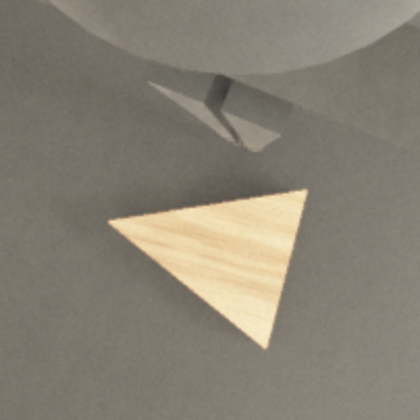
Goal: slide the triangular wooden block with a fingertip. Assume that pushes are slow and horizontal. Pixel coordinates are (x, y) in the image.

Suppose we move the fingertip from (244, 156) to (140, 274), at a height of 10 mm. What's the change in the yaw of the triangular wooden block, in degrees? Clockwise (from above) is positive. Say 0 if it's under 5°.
-32
